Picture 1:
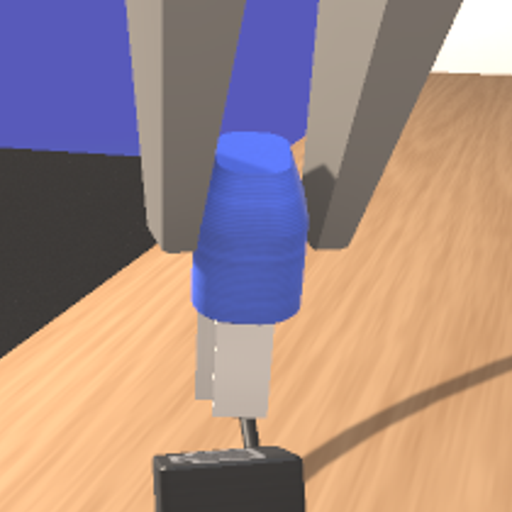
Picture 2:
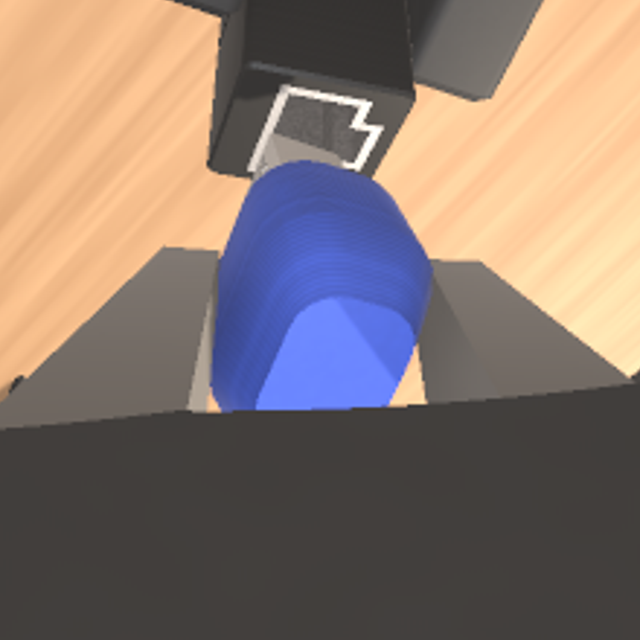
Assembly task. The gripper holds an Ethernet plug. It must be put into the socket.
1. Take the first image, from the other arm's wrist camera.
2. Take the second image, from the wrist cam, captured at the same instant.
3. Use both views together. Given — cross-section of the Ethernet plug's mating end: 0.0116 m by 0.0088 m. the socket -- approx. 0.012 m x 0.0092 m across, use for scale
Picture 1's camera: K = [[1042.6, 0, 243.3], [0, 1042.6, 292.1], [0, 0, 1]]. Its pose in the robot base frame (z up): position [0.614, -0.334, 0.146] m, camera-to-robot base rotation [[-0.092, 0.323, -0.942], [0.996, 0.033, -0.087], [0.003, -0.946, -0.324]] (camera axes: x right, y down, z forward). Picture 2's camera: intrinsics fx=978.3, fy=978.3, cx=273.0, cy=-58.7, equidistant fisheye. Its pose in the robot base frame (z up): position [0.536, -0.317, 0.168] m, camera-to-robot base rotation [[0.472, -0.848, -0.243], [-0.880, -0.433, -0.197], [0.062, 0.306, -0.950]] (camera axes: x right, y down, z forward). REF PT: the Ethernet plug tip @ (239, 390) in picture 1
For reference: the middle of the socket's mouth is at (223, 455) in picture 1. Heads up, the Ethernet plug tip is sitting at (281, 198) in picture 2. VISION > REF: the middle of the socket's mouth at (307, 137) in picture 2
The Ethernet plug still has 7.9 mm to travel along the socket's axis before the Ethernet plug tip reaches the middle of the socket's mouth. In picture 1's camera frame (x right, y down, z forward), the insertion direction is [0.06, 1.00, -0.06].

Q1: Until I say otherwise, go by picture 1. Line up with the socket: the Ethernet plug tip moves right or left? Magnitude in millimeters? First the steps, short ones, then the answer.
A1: Tip at (239, 390), socket at (223, 455)
Gap along the axis ≈ 7.9 mm
Pushed straight in, it lands at (243, 454)
Its miss has a component of 19.8 px right
Scale that way ≈ 8.03 px/mm
Offset = 19.8 / 8.03 = 2.5 mm
Final answer: 2.5 mm left
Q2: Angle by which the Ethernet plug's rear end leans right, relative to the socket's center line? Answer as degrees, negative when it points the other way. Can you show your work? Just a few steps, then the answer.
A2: Tip at (239, 390)
30 mm back along its center line: (252, 170)
If it were straight, that would be at (223, 153)
The difference has a component of 24.2 px right
At about 8.42 px/mm, that's 24.2 / 8.42 = 2.9 mm
Its rear end leans asin(2.9 / 30) = 6° that way, so its tip points left
Final answer: +6
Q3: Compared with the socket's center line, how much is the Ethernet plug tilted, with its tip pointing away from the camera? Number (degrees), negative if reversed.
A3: +34
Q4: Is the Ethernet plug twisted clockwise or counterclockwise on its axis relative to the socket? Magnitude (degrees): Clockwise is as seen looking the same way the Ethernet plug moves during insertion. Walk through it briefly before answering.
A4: Across its tip, its midline runs from (203, 389) to (274, 391)
Matched to the socket, that would run from (204, 392) to (273, 388)
So it's rolled about 7° clockwise
Final answer: 7° clockwise
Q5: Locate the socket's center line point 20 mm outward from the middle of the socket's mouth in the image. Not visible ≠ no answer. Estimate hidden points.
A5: (213, 295)
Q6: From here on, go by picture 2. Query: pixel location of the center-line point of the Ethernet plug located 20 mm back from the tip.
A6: (309, 294)
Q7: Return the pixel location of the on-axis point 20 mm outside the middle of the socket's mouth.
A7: (305, 318)
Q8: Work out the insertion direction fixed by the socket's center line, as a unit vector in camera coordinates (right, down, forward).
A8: [0.03, -0.64, 0.77]
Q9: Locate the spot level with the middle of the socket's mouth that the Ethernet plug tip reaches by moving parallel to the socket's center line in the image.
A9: (283, 132)
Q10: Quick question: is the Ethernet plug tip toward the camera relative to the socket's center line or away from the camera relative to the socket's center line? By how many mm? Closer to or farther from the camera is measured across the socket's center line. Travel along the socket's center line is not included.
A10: 0.8 mm toward
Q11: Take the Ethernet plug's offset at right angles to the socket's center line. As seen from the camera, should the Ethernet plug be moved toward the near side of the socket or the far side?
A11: far
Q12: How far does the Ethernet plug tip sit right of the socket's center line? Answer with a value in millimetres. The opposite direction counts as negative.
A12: -2.4
